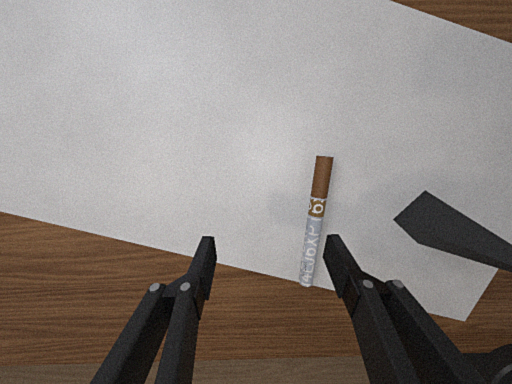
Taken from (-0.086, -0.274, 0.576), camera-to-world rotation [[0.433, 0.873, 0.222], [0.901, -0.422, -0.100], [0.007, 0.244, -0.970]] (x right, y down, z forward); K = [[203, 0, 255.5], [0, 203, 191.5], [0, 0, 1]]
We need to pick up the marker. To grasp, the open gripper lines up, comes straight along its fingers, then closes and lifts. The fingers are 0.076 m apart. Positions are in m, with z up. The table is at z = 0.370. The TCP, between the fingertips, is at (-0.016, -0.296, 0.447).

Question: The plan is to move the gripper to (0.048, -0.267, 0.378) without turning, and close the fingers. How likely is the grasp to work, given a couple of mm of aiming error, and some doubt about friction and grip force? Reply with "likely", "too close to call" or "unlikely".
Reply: likely
